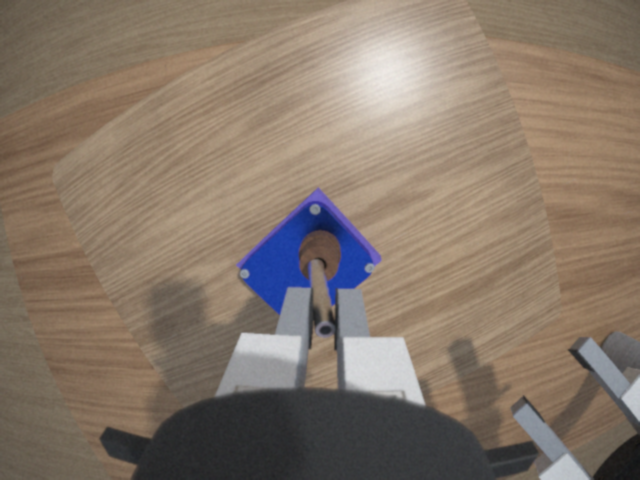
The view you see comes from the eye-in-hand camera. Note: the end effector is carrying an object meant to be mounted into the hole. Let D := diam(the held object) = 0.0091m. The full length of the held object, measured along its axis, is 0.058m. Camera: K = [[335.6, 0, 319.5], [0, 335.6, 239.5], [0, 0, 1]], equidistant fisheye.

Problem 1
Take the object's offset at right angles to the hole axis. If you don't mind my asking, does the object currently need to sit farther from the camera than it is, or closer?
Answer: farther
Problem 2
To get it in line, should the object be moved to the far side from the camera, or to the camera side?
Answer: To the far side from the camera, 1.6 mm.
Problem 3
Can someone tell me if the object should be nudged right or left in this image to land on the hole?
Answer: It should be nudged right.
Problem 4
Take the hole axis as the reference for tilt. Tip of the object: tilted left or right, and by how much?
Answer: Left by 7°
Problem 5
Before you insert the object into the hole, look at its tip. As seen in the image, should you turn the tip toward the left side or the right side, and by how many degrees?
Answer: The right side, 7 degrees
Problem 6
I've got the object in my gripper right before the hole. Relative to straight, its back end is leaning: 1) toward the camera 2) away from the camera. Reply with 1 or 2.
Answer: 2
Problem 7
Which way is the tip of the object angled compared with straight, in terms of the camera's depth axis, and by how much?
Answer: Toward the camera, 6°
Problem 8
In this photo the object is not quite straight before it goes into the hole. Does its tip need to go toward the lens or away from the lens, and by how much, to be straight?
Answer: Away from the lens, 6°
